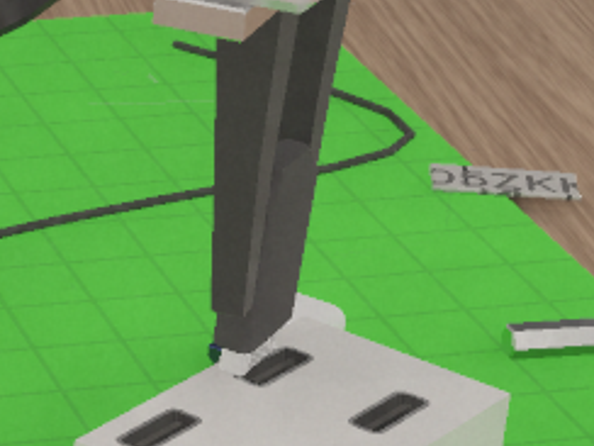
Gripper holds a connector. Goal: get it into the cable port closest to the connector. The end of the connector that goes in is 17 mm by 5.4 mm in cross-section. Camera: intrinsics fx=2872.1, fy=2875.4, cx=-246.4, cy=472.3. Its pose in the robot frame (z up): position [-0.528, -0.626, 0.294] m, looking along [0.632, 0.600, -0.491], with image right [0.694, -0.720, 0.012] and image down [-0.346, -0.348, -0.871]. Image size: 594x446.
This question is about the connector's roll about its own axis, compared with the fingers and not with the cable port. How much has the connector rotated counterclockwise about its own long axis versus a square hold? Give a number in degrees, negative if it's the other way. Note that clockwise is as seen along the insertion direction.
-5

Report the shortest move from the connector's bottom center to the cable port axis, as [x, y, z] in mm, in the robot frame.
[0.9, -5.7, 0.0]

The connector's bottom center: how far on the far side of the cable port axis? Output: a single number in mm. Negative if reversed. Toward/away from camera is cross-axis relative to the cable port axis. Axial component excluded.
2.3

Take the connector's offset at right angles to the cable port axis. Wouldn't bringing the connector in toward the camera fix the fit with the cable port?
Yes

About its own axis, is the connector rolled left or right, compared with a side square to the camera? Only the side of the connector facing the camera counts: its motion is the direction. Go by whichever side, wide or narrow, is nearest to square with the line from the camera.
Left

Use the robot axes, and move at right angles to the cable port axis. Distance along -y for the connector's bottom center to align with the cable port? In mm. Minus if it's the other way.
5.7

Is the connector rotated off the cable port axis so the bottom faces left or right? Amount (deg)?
3° left

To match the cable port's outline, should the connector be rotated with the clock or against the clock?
with

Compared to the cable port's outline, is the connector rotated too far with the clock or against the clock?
against

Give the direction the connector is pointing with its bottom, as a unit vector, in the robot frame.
[-0.01, 0.06, -1.00]

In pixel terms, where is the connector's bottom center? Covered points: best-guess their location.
[247, 357]

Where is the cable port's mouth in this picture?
[273, 366]

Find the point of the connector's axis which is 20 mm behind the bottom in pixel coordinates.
[263, 269]

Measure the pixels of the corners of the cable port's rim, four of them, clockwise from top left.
[235, 376], [286, 347], [311, 357], [260, 386]

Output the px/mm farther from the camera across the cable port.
2.2

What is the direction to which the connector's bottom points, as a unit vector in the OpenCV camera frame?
[-0.06, 0.85, 0.52]

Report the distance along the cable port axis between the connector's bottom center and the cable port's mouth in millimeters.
0.4 mm

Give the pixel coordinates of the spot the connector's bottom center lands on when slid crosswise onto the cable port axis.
[273, 364]

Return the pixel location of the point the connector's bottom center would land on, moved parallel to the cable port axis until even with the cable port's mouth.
[247, 358]
